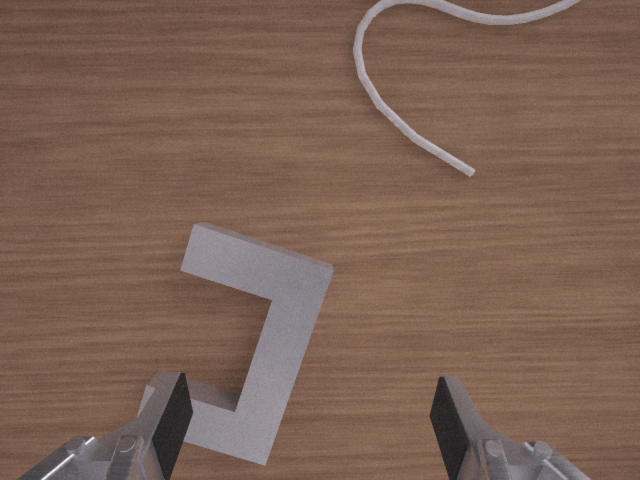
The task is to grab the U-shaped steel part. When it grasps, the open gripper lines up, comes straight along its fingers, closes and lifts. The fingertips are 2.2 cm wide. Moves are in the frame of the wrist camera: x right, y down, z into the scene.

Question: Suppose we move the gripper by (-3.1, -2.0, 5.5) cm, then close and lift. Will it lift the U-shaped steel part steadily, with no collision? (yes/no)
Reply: yes

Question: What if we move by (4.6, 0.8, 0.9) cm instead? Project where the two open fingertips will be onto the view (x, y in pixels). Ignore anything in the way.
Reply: (310, 404) and (538, 407)

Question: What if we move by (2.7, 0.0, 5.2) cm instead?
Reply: (275, 350) and (451, 353)

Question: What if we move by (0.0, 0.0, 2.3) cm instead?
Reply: (208, 371) and (417, 374)

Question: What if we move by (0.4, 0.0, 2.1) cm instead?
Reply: (214, 373) and (427, 376)

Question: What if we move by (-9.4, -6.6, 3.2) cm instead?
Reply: (18, 226) and (216, 230)

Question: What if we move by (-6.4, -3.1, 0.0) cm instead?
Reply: (23, 313) and (269, 317)
